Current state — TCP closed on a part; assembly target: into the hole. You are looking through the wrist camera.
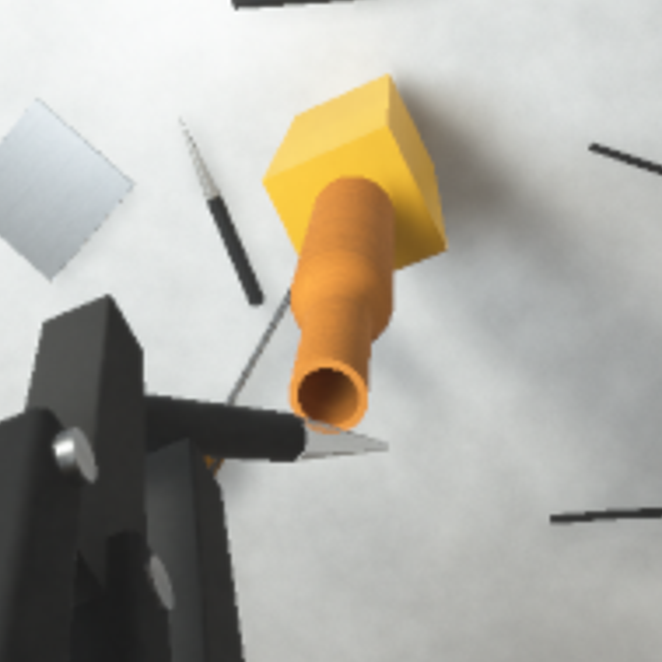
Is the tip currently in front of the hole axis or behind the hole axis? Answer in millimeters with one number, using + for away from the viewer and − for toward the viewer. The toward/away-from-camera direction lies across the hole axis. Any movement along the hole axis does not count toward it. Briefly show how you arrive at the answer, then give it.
Tip at (385,446), hole at (327,396)
Gap along the axis ≈ 11.7 mm
Pushed straight in, it lands at (385,419)
Its miss has a component of 14.8 px away from the viewer
Scale that way ≈ 4.85 px/mm
Offset = 14.8 / 4.85 = 3.1 mm
Answer: 3.1

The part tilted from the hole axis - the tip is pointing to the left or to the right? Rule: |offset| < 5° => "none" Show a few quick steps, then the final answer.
Tip at (385,446)
50 mm back along its center line: (251,433)
If it were straight, that would be at (383,606)
The difference has a component of 145.2 px to the left
At about 7.03 px/mm, that's 145.2 / 7.03 = 20.7 mm
Its back end leans asin(20.7 / 50) = 24° that way, so its tip points to the right
Answer: right

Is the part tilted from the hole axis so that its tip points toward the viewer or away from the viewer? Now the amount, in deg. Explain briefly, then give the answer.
Tip at (385,446)
50 mm back along its center line: (251,433)
If it were straight, that would be at (383,606)
The difference has a component of 120.6 px toward the viewer
At about 6.4 px/mm, that's 120.6 / 6.4 = 18.8 mm
Its back end leans asin(18.8 / 50) = 22° that way, so its tip points away from the viewer
Answer: 22° away

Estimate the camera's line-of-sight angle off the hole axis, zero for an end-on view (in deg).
24

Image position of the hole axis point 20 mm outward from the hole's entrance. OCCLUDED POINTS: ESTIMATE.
(321,442)
